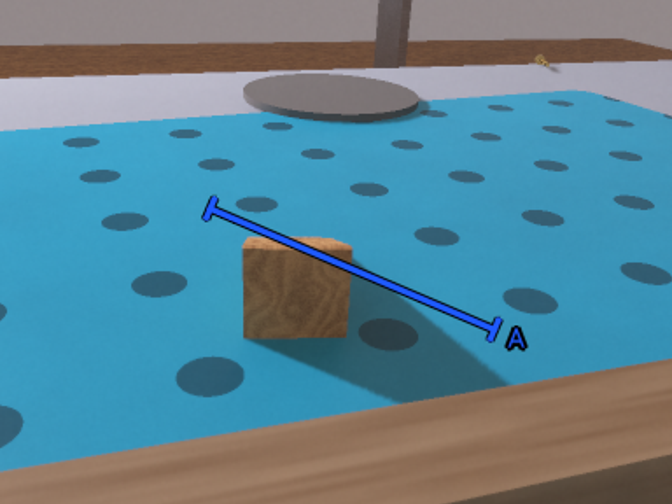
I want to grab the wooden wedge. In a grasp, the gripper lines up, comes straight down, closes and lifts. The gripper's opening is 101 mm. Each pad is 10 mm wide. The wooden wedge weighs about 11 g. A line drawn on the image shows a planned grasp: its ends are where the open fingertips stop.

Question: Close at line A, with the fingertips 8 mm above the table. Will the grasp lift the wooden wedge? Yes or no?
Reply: No
